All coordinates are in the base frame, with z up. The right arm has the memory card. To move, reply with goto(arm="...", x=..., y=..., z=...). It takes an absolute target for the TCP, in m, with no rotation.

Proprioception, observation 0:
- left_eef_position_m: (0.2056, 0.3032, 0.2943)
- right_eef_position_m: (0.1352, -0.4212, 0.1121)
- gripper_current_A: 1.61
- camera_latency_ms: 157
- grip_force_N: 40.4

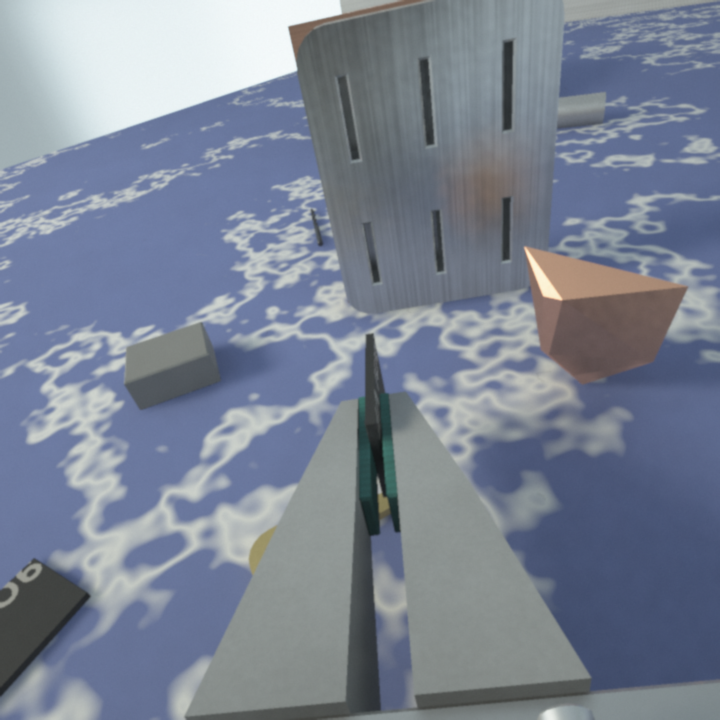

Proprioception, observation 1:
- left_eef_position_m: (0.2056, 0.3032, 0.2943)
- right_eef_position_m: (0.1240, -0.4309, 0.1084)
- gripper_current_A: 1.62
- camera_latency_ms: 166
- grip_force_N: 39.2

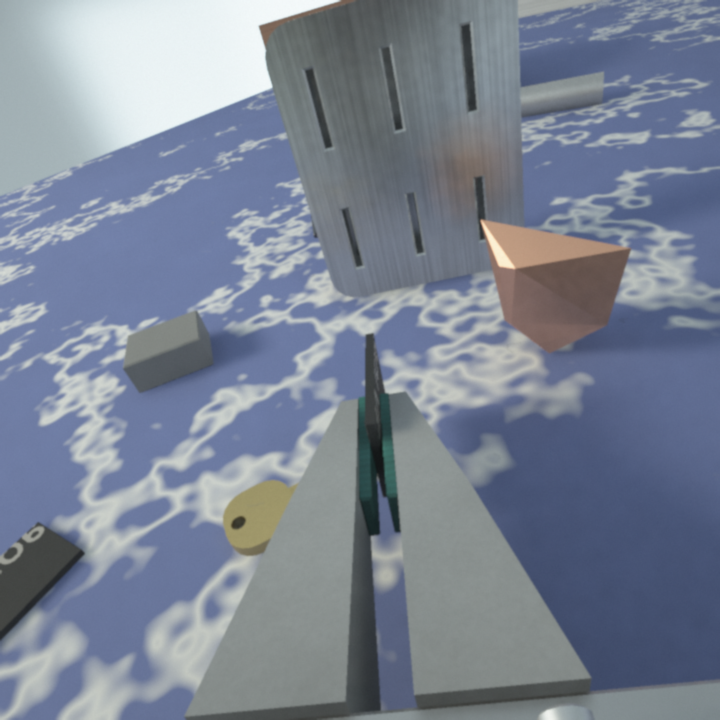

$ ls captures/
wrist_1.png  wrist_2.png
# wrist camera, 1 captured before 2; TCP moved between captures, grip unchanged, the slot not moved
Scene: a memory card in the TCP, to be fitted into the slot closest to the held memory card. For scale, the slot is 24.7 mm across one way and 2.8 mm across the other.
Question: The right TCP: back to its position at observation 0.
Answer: goto(arm="right", x=0.1352, y=-0.4212, z=0.1121)
